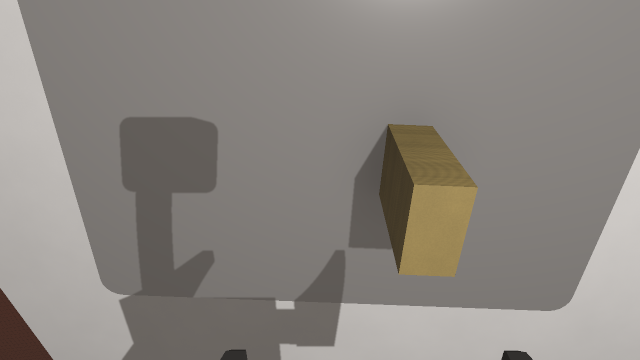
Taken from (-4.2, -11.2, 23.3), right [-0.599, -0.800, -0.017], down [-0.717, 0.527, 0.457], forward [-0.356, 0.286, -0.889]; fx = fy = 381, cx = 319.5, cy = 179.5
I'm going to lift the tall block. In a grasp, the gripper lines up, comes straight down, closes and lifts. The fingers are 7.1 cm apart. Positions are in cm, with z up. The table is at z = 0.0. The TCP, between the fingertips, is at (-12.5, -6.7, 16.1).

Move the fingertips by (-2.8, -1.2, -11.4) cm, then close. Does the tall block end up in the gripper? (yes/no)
yes
